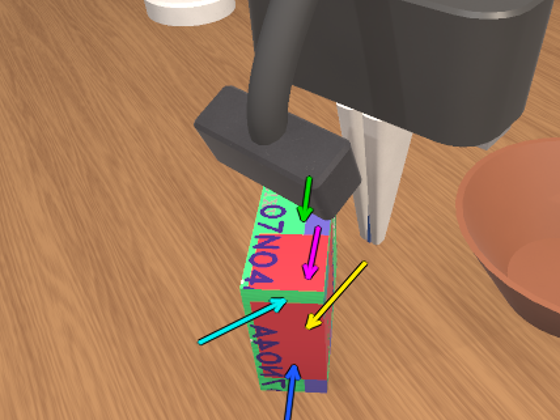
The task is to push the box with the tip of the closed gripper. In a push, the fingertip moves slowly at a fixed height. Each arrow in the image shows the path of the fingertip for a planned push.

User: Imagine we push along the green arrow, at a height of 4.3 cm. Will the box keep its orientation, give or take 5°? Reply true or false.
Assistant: true
